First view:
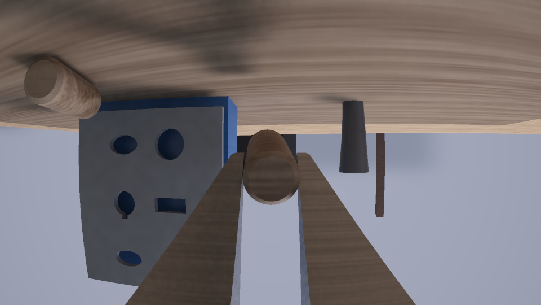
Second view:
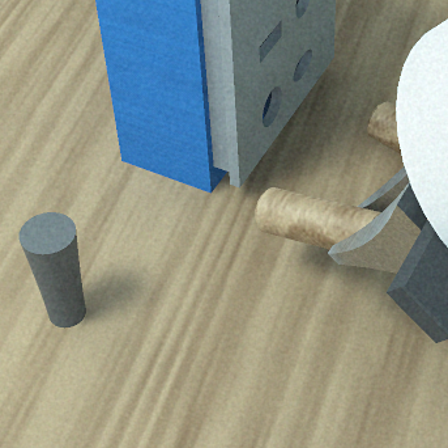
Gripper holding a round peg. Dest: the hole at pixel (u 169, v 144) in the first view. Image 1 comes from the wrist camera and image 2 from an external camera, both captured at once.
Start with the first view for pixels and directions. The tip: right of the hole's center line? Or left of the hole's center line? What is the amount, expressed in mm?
right, 44 mm
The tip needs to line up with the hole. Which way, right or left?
left
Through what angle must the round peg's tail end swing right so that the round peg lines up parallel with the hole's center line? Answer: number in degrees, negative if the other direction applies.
-3.1
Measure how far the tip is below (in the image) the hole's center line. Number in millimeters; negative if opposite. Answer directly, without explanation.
2
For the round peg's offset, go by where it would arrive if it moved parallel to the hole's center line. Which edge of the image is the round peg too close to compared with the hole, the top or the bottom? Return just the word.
bottom
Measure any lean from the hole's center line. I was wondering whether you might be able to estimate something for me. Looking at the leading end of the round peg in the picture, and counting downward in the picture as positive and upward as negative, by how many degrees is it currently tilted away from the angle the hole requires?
-12.1°
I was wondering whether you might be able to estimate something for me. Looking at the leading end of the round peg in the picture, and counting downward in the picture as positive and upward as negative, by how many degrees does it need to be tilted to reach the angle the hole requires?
+12.1°
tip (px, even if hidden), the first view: [267, 148]
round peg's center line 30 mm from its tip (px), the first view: [270, 169]
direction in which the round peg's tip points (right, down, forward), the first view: [-0.04, -0.20, 0.98]
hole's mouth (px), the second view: [272, 106]
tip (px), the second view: [265, 208]
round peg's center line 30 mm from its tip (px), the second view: [353, 230]
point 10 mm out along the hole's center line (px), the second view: [299, 115]
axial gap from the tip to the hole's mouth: 20 mm
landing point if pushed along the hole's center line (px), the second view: [207, 188]
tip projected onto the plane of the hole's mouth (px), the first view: [268, 149]
